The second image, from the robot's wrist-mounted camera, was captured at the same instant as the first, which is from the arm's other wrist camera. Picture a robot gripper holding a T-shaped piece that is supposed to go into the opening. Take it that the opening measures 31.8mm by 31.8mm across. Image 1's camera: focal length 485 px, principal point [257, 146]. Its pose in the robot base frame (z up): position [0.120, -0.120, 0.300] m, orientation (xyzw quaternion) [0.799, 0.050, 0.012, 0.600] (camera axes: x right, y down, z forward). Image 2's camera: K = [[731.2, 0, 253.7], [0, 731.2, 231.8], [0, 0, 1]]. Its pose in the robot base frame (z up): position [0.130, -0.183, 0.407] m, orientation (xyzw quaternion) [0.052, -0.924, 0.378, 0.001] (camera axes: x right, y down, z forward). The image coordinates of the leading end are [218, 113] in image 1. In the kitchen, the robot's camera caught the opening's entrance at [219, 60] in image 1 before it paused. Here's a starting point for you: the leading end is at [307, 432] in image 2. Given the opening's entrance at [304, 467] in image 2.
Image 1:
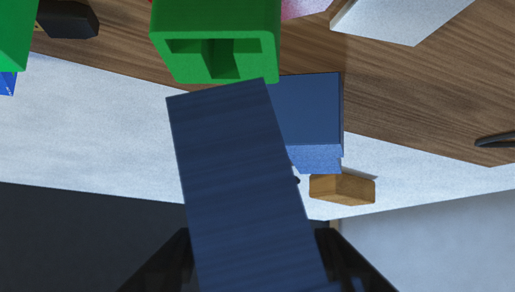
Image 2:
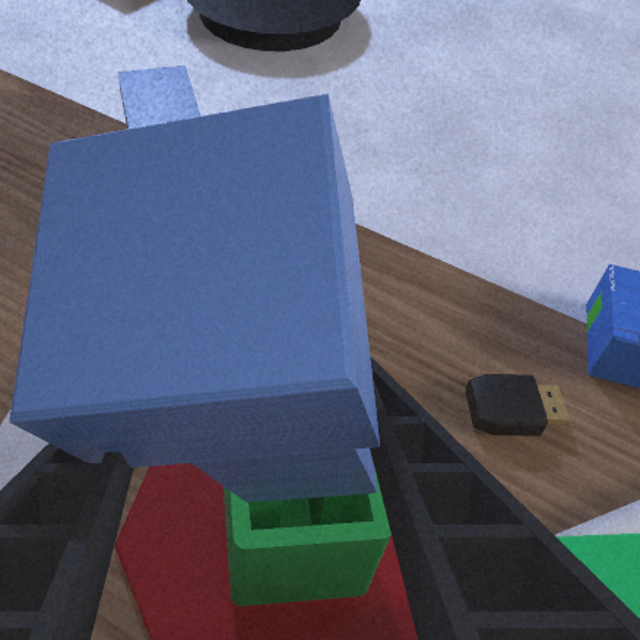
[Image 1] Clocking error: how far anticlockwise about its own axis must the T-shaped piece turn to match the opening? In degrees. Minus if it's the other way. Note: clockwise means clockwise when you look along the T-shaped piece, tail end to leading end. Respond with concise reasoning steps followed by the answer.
Across its leading end, its midline runs from [175, 123] to [261, 104]
Matched to the opening, that would run from [176, 125] to [261, 102]
So it's rolled about 5° clockwise
=> +5
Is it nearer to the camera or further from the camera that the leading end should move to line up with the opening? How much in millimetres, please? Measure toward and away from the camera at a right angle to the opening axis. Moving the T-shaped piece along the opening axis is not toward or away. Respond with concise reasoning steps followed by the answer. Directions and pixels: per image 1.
Image 1: leading end at [218, 113], opening at [219, 60]
Image 2: leading end at [307, 432], opening at [304, 467]
Let g be the gap along the axis, d the offset away from image 1's camera, and s the offset to the right in image 1
s ≈ 1.1 mm
In image 1 it looks 17.9 mm out along the axis: 0.9 g + 0.44 d = 17.9
In image 2 it looks 8.3 mm out along the axis: 0.46 g + 0.88 d - 0.11 s = 8.3
Solving: g = 20.4 mm, d = -1.1 mm
=> 1.1 mm further
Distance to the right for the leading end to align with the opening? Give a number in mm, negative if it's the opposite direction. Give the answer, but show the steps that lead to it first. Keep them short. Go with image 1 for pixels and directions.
Leading end at [218, 113], opening at [219, 60]
Gap along the axis ≈ 20.4 mm
Pushed straight in, it lands at [222, 59]
Its miss has a component of 3.0 px to the right
Scale that way ≈ 2.82 px/mm
Offset = 3.0 / 2.82 = 1.1 mm
=> -1.1
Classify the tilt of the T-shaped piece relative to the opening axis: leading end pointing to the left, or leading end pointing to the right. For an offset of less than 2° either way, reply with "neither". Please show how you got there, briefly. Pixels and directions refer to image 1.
Leading end at [218, 113]
50 mm back along its center line: [252, 251]
If it were straight, that would be at [208, 263]
The difference has a component of 41.2 px to the right
At about 3.3 px/mm, that's 41.2 / 3.3 = 12.5 mm
Its tail end leans asin(12.5 / 50) = 14° that way, so its leading end points to the left
=> left
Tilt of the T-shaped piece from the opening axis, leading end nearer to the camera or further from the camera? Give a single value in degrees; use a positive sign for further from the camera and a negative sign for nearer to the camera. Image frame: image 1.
+16
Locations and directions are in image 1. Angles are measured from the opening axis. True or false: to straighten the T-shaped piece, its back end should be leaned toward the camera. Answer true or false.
false
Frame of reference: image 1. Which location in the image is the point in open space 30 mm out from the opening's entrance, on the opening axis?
[213, 141]
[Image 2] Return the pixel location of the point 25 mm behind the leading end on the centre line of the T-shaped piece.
[287, 403]
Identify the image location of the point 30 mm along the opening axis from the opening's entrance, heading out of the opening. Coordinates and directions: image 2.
[315, 408]
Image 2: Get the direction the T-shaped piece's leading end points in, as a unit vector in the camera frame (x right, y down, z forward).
[0.24, 0.49, 0.84]
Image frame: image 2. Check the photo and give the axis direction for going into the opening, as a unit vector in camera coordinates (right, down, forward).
[-0.04, 0.70, 0.71]
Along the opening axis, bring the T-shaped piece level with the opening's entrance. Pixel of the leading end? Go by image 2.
[300, 470]
